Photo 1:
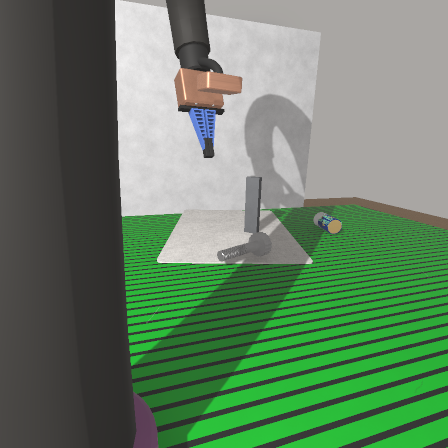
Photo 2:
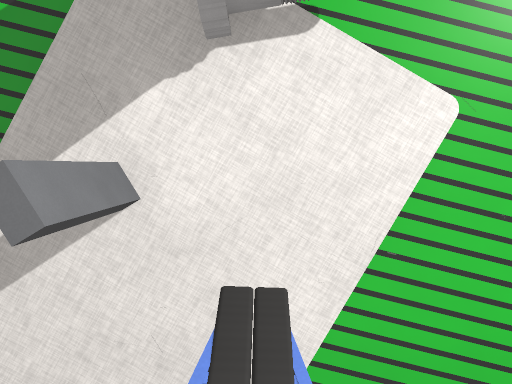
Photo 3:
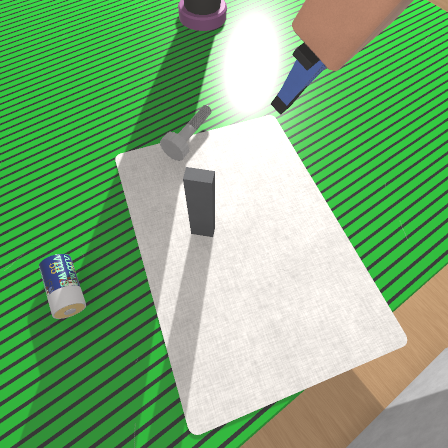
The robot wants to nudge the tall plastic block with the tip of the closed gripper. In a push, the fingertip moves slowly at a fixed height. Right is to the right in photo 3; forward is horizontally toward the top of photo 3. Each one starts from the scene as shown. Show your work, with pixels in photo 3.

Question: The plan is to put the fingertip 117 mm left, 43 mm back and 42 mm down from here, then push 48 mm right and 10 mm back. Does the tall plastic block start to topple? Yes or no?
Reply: Center of mass: (201, 206)
Path: (154, 169) to (204, 178)
The push is 110 mm up, and the edge of the base is 14 mm past the center of mass.
Tipping takes table friction over about 0.1, and most tables have more.
Answer: Yes

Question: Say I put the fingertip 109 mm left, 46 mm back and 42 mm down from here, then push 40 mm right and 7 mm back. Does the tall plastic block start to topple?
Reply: Center of mass: (201, 206)
Path: (163, 172) to (204, 178)
The push is 110 mm up, and the edge of the base is 14 mm past the center of mass.
Tipping takes table friction over about 0.1, and most tables have more.
Answer: Yes
